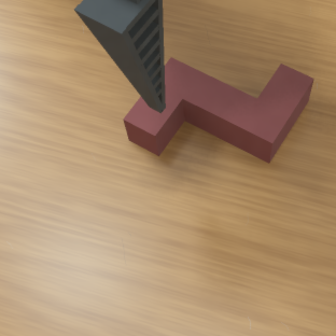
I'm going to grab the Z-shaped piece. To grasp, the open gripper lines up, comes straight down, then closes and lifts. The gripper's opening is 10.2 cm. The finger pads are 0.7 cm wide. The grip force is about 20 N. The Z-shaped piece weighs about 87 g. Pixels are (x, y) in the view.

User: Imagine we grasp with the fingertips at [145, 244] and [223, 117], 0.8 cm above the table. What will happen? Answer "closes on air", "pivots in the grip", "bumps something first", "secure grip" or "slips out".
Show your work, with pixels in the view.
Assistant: Way in: a finger hits the Z-shaped piece at [228, 104].
Answer: bumps something first
